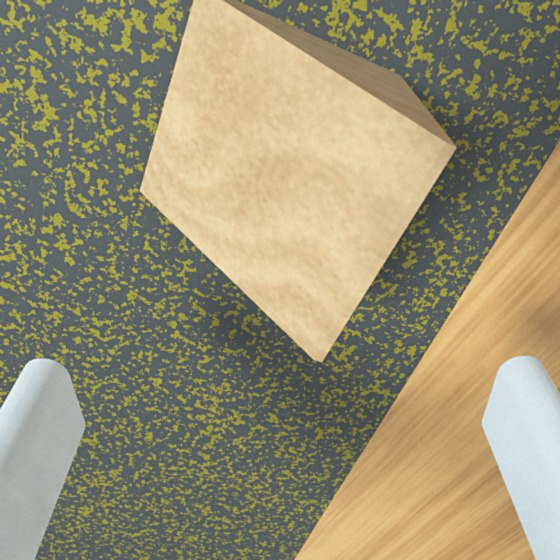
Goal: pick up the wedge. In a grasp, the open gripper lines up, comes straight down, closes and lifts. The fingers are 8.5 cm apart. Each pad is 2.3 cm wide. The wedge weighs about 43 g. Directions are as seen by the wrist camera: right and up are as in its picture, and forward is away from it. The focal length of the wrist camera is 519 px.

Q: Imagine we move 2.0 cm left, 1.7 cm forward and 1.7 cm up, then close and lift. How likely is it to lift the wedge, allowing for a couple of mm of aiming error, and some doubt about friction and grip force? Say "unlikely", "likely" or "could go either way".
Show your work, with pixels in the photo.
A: Open fingertips: (21, 311) and (377, 309)
Their height above the table: 3.4 cm
Way in: clear.
The fingers overlap it by 1.5 cm from their tips.
They meet a corner or a slope.
That's too steep for friction to hold.
Answer: unlikely

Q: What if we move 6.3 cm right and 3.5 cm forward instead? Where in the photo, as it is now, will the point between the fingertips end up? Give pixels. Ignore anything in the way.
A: (514, 368)

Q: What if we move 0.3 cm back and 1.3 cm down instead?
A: (283, 467)

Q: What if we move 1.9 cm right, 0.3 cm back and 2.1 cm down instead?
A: (376, 507)

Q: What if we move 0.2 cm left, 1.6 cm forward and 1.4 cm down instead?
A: (275, 442)

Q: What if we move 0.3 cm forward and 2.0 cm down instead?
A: (281, 489)

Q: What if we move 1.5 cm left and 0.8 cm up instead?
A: (209, 360)

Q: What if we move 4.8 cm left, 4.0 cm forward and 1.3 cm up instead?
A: (113, 321)
